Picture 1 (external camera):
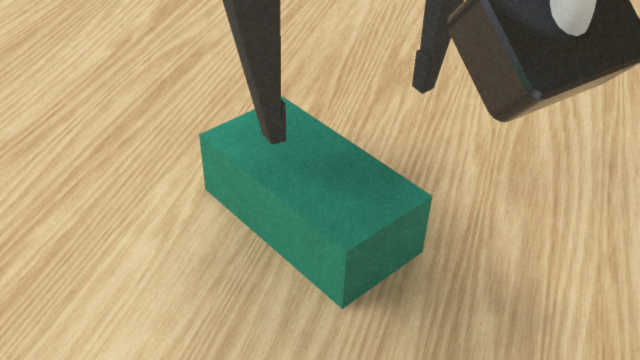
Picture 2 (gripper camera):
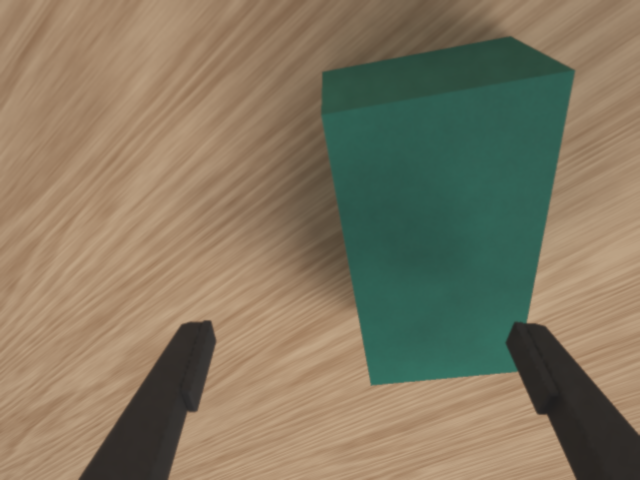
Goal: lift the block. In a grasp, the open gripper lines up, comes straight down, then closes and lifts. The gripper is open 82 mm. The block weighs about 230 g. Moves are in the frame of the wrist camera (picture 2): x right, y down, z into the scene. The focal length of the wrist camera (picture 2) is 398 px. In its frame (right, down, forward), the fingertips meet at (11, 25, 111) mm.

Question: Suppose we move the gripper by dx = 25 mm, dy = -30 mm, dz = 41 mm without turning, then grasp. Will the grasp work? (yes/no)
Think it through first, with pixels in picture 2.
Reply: Open fingertips: (308, 228) and (522, 228)
Their height above the table: 7 mm
Way in: clear.
The fingers overlap it by 31 mm from their tips.
Width at the pads: 58 mm
Once gripped, the pads press on it about 10° from head-on.
Weight: about 230 g
Center of mass: (430, 237), 6 mm horizontally from the middle of where it's gripped
The pads can hold that.
Answer: yes

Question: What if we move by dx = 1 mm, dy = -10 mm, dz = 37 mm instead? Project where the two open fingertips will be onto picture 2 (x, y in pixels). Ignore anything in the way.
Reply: (244, 281) and (465, 282)

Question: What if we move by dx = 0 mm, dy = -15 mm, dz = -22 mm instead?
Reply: (188, 286) and (555, 287)
